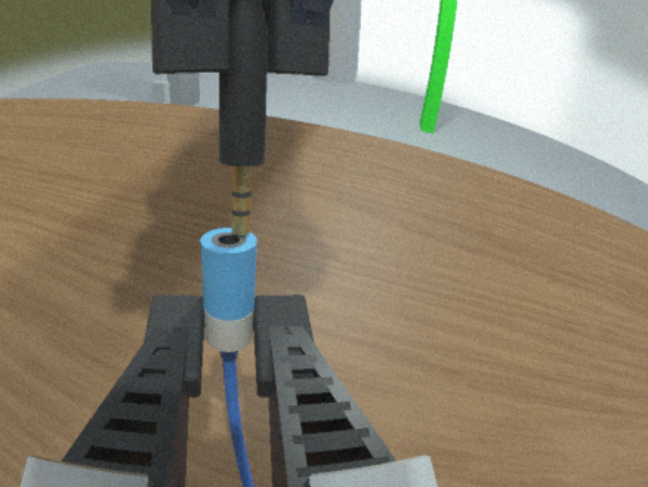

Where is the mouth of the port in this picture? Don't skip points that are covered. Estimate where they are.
(228, 239)
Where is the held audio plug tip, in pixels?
(240, 233)
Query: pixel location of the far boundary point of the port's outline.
(229, 234)
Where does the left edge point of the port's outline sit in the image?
(217, 239)
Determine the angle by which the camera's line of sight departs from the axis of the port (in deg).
63
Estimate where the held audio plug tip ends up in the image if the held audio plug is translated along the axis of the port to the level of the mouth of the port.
(240, 234)
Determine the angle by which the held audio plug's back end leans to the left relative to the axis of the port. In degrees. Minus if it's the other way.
0
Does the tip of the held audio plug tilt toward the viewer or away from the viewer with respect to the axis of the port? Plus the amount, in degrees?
2 deg toward
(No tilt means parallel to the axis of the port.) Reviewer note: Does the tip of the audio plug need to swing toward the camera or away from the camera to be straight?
The tip needs to swing 2° away from the camera.
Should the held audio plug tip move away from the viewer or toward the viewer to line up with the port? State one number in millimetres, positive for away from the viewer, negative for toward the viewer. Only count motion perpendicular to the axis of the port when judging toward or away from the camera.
-2.2
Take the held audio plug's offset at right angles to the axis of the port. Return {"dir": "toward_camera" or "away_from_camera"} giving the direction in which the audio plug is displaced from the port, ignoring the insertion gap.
{"dir": "away_from_camera"}
